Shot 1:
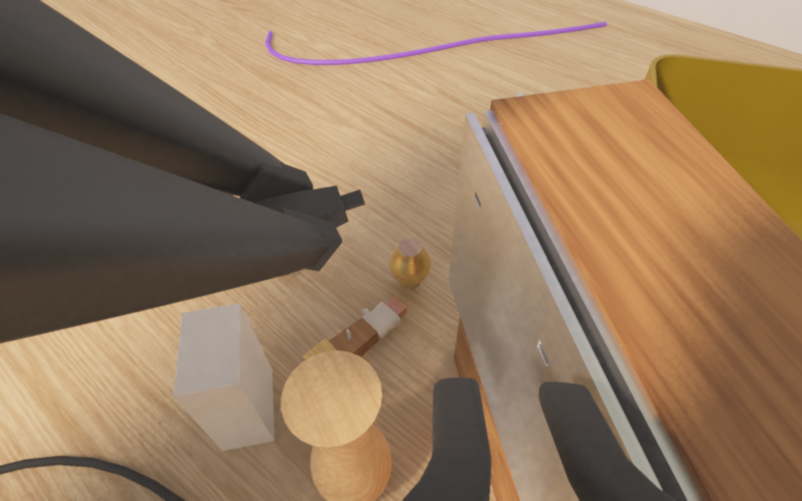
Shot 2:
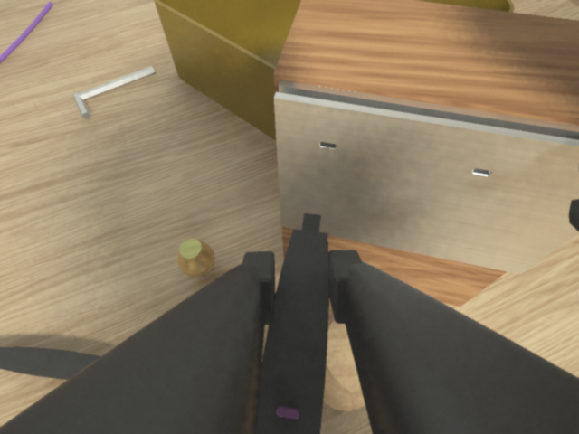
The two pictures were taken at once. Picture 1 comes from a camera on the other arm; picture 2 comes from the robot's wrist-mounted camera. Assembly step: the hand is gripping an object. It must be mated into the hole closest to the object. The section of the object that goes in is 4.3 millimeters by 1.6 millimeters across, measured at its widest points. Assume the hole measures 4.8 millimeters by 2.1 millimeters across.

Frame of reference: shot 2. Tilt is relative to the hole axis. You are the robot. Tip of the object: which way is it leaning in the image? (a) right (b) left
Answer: b
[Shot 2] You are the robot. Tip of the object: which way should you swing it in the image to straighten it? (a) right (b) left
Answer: a
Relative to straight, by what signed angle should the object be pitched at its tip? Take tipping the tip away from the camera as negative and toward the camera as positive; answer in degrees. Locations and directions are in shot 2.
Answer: -8°
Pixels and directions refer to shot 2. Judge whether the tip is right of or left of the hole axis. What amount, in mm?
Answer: right, 0.2 mm
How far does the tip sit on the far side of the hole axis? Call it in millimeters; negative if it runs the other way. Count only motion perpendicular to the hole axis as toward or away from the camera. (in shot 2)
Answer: -8.2
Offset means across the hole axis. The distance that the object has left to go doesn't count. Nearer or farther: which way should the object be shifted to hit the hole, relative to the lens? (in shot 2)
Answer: Farther
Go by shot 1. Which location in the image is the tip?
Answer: (362, 196)
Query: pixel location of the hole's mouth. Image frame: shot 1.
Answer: (477, 200)
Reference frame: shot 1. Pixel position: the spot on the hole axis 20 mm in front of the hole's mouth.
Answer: (402, 211)
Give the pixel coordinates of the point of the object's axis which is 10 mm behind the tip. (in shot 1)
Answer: (322, 209)
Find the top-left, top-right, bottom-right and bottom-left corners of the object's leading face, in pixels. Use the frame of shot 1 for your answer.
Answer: (359, 188), (364, 200), (365, 205), (361, 193)
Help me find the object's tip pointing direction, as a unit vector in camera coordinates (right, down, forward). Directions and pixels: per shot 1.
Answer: [0.95, -0.32, 0.06]
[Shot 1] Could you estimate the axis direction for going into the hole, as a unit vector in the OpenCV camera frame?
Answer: [0.98, -0.16, 0.12]
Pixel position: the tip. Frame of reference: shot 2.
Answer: (312, 215)
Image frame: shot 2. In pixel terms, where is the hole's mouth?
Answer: (327, 145)
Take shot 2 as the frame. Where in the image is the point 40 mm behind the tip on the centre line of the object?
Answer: (290, 394)
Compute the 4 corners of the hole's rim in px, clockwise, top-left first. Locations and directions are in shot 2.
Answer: (320, 141), (336, 144), (335, 149), (319, 146)
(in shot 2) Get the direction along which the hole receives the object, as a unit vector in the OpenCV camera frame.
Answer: [0.23, -0.84, 0.49]
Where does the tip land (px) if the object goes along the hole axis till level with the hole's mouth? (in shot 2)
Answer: (333, 126)
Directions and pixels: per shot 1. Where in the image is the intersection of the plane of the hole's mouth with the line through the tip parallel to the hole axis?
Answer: (482, 178)
